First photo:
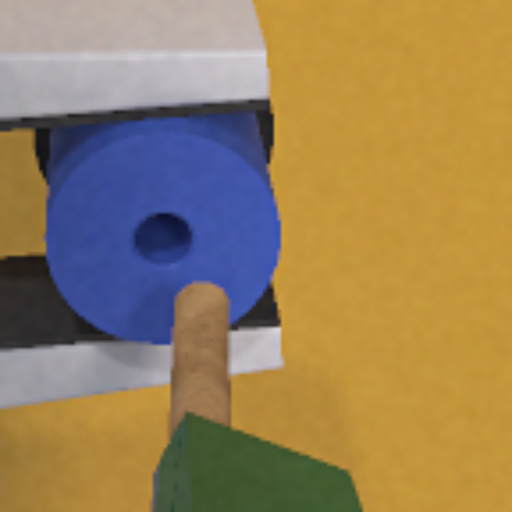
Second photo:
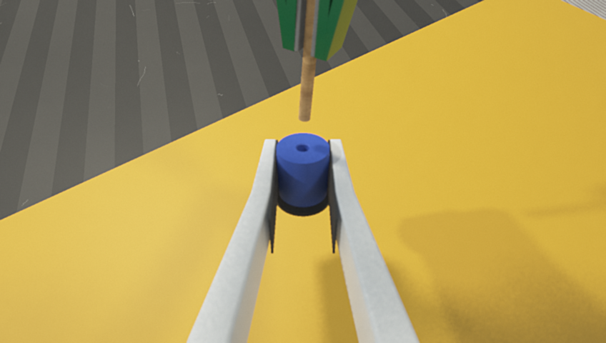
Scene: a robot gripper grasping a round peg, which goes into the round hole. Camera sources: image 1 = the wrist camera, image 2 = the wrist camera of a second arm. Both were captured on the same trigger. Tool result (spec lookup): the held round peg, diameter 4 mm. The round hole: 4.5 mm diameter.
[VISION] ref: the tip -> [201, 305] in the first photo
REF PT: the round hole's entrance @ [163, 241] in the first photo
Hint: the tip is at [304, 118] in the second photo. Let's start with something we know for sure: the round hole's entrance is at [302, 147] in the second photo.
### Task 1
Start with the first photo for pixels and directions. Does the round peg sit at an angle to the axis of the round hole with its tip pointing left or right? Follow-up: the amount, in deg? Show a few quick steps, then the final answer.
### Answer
Tip at [201, 305]
10 mm back along its center line: [200, 385]
If it were straight, that would be at [210, 375]
The difference has a component of 11.0 px left
At about 14.86 px/mm, that's 11.0 / 14.86 = 0.7 mm
Its back end leans asin(0.7 / 10) = 4° that way, so its tip points right
Final answer: 4° right
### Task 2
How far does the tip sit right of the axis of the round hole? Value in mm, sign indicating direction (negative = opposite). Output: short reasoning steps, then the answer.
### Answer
Tip at [201, 305], round hole at [163, 241]
Gap along the axis ≈ 10.1 mm
Pushed straight in, it lands at [194, 244]
Its miss has a component of 30.0 px right
Scale that way ≈ 12.92 px/mm
Offset = 30.0 / 12.92 = 2.3 mm
Final answer: 2.3
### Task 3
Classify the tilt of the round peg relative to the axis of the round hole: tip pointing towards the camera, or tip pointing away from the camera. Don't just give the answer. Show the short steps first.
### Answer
Tip at [201, 305]
10 mm back along its center line: [200, 385]
If it were straight, that would be at [210, 375]
The difference has a component of 8.6 px away from the camera
At about 12.84 px/mm, that's 8.6 / 12.84 = 0.7 mm
Its back end leans asin(0.7 / 10) = 4° that way, so its tip points towards the camera
Final answer: towards
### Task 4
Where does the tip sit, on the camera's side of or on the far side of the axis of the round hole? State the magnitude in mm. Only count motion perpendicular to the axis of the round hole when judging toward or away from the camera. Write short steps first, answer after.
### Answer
The first photo: tip at [201, 305], round hole at [163, 241]
The second photo: tip at [304, 118], round hole at [302, 147]
Let g be the gap along the axis, d the offset away from the first photo's camera, and s the offset to the right in the first photo
s ≈ 2.3 mm
In the first photo it looks 4.9 mm out along the axis: 0.44 g + 0.9 d - 0.02 s = 4.9
In the second photo it looks 9.6 mm out along the axis: 0.82 g + 0.02 d + 0.58 s = 9.6
Solving: g = 10.1 mm, d = 0.6 mm
Final answer: 0.6 mm to the far side
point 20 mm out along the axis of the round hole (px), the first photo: [175, 372]
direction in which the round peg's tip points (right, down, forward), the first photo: [0.00, -0.48, 0.88]
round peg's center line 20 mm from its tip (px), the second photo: [309, 62]
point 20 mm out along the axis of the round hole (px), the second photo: [303, 94]
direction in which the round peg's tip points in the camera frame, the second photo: [-0.07, 0.73, 0.68]
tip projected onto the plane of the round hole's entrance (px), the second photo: [304, 143]
